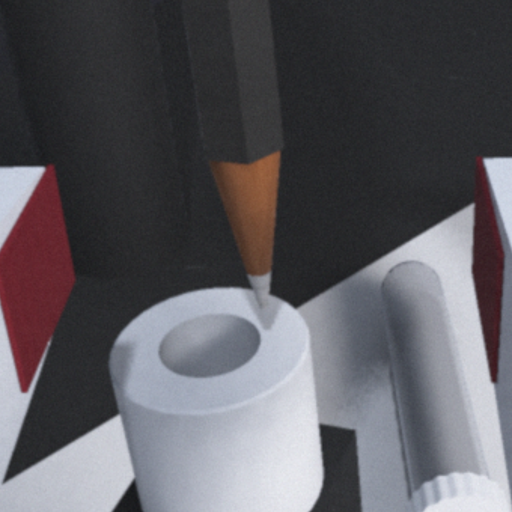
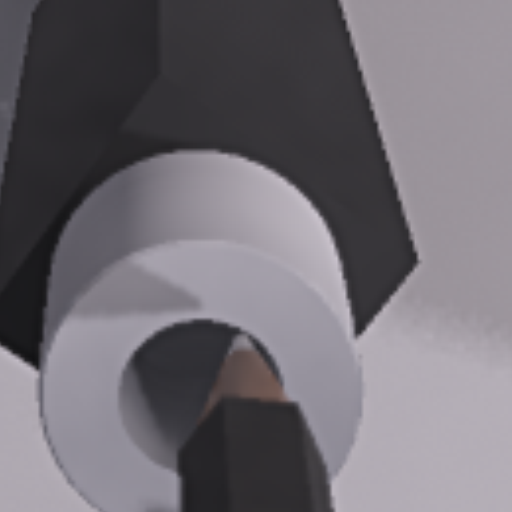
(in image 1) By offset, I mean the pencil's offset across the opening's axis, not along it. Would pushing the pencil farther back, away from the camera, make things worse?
No
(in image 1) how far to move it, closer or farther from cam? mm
farther, 2.0 mm
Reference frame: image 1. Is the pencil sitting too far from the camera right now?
No
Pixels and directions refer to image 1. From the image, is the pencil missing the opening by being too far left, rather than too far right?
No
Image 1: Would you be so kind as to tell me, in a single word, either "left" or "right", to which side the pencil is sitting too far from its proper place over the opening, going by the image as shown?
right
